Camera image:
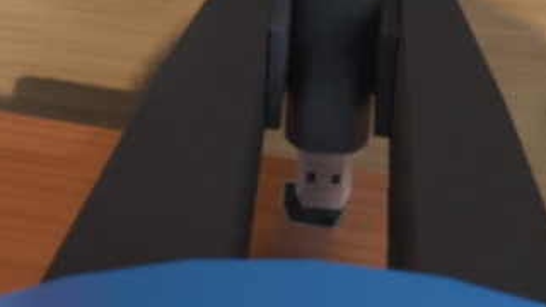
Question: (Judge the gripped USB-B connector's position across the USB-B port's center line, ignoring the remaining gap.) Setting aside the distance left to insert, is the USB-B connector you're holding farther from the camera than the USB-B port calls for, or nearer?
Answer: Farther
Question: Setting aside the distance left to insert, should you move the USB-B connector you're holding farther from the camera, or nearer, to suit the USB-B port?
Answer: Nearer
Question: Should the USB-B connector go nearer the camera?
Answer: Yes
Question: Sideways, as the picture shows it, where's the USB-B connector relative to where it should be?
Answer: Too far right
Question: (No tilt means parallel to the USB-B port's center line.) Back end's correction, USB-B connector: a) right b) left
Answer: a
